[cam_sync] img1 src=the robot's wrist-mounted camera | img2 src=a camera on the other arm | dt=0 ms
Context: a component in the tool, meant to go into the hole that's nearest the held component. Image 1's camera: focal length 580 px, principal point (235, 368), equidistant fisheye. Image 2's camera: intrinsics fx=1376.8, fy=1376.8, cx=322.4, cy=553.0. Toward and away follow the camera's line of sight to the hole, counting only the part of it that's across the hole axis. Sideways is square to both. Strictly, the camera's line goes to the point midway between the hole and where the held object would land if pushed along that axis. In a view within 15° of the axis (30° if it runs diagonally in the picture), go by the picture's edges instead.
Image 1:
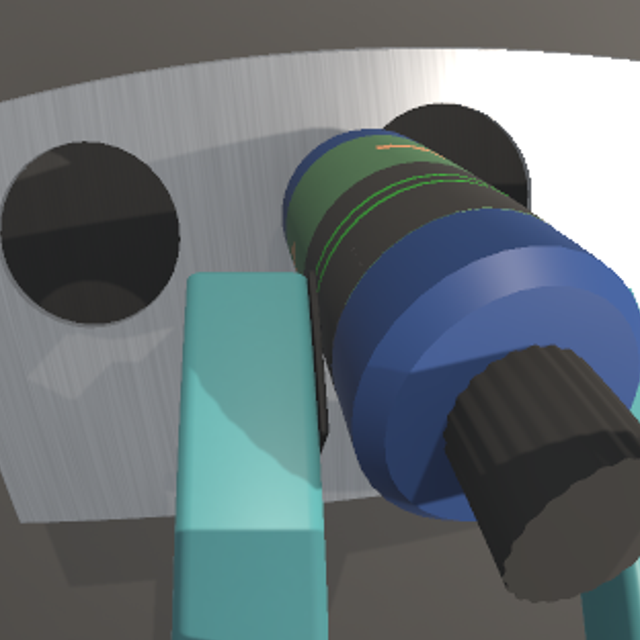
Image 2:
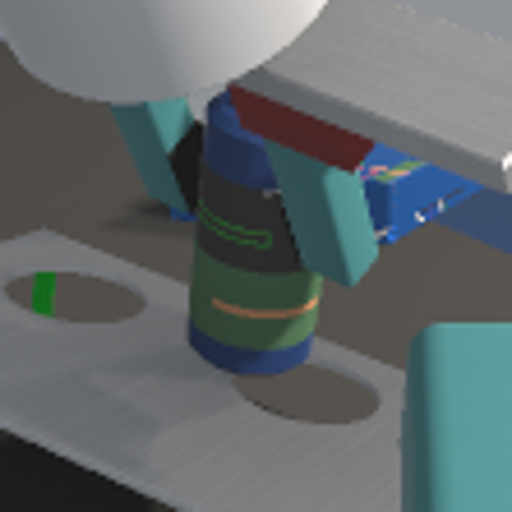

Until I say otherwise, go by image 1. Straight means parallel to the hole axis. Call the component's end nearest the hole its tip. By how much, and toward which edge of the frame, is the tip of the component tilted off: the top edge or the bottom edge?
6° toward the top edge
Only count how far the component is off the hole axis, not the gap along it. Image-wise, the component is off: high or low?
Low
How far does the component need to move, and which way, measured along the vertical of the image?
7.7 mm toward the top
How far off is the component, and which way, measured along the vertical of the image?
7.7 mm toward the bottom
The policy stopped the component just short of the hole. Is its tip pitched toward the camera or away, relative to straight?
Its tip is pitched toward the camera.
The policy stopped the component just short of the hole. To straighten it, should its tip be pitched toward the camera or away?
Its tip should be pitched away from the camera.
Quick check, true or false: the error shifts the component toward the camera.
True
